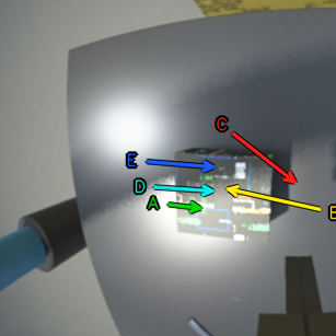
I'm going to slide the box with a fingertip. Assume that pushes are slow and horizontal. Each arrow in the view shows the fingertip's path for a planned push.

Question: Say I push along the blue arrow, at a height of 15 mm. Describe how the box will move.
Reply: It slides, and turns clockwise by about 15° (seen from above).
